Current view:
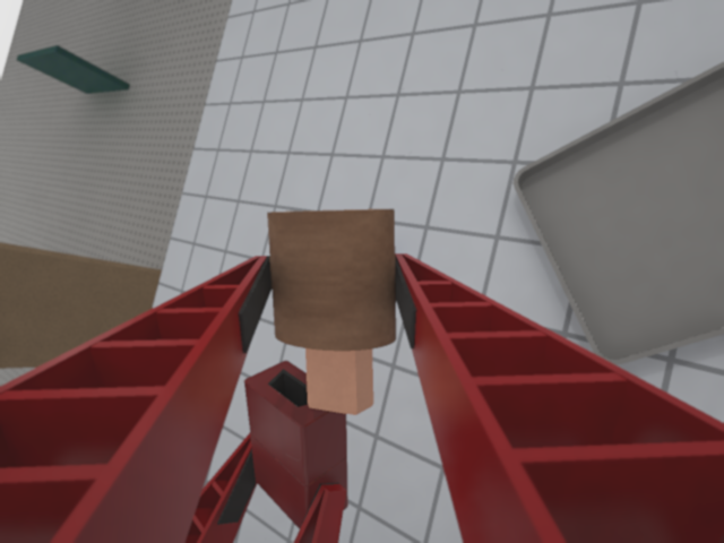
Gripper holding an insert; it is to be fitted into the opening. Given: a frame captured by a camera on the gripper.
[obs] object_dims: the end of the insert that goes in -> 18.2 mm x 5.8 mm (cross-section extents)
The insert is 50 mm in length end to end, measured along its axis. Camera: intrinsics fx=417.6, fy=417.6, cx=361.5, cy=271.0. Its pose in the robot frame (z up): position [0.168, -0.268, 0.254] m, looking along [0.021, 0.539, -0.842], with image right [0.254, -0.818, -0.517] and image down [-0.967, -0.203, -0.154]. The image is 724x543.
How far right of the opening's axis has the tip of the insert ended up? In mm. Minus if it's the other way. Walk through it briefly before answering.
Leading end at (336, 406), opening at (293, 389)
Gap along the axis ≈ 4.8 mm
Pushed straight in, it lands at (337, 421)
Its miss has a component of 42.2 px right
Scale that way ≈ 3.64 px/mm
Offset = 42.2 / 3.64 = 11.6 mm
So: 11.6
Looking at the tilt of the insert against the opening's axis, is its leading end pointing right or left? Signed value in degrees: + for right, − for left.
0
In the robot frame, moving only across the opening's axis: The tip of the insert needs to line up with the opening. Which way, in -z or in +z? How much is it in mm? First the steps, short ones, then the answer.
Move right ≈ -11.6 mm, along [0.30, -0.73, -0.61]
Move away from the camera ≈ 15.6 mm, along [0.32, 0.68, -0.65]
z: -11.6 × -0.61 + 15.6 × -0.65 = -3.1 mm
So: -z, 3.1 mm
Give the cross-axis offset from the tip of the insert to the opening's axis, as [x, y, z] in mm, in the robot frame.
[1.5, 19.1, -3.1]
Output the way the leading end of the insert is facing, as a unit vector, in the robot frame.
[-0.94, -0.14, -0.30]
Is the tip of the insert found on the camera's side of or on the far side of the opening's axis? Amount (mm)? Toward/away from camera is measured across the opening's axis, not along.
Camera's side, 15.6 mm
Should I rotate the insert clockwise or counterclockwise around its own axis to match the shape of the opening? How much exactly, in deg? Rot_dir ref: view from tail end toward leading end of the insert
Clockwise, 24 deg
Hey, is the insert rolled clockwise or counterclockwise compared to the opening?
Counterclockwise
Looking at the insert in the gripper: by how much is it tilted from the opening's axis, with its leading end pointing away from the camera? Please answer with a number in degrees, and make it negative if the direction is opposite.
-12
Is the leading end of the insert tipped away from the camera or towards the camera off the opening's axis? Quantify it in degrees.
Towards, 12 deg
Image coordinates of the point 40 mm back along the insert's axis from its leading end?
(330, 251)
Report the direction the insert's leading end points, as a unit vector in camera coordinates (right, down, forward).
[0.03, 0.99, 0.16]
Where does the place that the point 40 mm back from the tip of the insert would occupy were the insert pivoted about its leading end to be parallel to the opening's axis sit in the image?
(332, 259)
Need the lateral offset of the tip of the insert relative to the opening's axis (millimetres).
19.4 mm
